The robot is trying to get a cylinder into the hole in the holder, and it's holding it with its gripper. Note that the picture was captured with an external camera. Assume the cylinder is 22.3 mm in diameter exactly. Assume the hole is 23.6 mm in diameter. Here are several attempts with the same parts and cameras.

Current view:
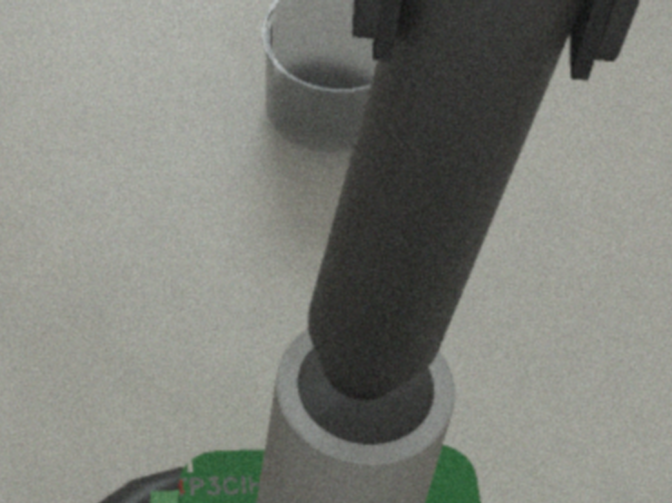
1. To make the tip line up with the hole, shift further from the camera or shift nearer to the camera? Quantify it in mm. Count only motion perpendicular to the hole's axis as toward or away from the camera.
Nearer, 1.3 mm
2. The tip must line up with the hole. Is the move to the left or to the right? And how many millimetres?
Right, 1.5 mm
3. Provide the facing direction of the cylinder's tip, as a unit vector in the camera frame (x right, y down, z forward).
[-0.07, 0.40, 0.91]

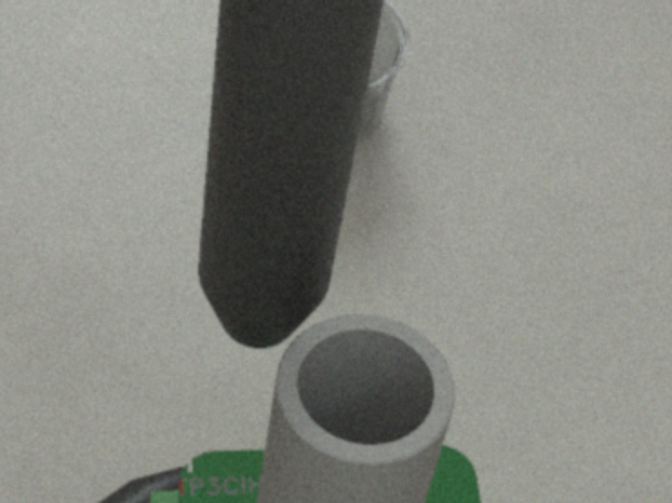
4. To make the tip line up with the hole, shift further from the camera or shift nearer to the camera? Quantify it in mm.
Nearer, 10.3 mm
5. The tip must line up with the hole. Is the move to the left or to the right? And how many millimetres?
Right, 20.3 mm
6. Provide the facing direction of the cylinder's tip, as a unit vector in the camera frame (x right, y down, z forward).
[-0.03, 0.45, 0.89]

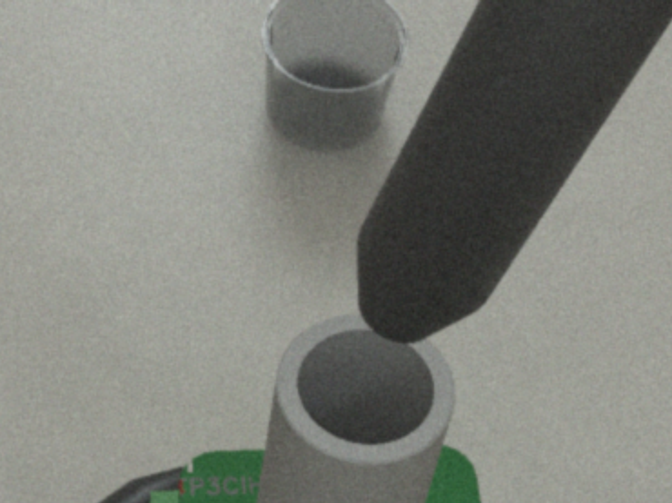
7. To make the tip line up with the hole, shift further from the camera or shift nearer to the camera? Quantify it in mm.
Further, 1.9 mm
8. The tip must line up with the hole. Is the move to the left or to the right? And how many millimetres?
Left, 2.2 mm
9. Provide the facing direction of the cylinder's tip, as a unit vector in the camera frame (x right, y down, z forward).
[-0.22, 0.44, 0.87]
